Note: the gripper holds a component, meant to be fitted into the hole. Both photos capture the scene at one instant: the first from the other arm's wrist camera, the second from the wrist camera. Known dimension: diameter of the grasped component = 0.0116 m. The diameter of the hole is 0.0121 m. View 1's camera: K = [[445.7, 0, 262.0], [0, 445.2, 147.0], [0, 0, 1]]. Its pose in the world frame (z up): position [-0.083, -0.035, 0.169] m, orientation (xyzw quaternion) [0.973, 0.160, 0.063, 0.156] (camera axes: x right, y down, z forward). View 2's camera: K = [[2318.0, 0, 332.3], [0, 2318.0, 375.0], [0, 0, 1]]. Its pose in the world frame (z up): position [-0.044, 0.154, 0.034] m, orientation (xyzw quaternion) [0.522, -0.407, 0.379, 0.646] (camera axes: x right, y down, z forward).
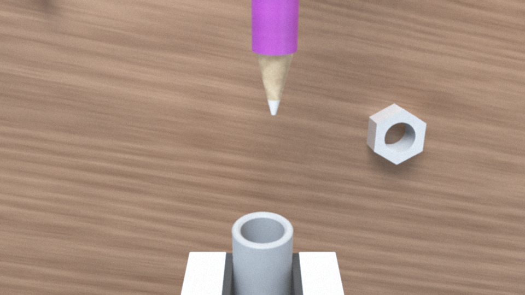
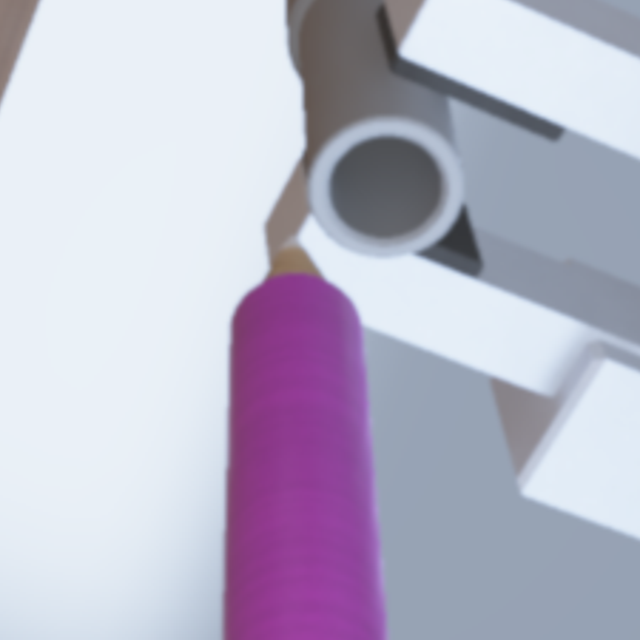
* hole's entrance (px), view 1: (262, 228)
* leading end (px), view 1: (273, 114)
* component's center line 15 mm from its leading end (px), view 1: (274, 59)
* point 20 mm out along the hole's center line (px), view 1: (262, 162)
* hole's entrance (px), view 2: (385, 190)
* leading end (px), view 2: (293, 241)
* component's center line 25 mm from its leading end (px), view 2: (297, 376)
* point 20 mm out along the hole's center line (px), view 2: (396, 279)
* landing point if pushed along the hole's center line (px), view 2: (287, 117)
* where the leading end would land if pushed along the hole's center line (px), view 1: (272, 202)
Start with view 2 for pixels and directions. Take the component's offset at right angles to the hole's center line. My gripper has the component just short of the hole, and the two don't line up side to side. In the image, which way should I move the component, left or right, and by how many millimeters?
Right, 10 mm
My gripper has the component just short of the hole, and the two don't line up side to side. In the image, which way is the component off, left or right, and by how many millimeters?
Left, 10 mm
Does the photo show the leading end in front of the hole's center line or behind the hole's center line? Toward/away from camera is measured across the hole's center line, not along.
in front
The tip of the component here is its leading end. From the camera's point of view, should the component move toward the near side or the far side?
Toward the far side.
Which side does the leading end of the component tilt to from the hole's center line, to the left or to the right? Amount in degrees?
0 degrees
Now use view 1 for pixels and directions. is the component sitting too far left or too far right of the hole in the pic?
too far right
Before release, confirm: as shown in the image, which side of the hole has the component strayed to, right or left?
Right
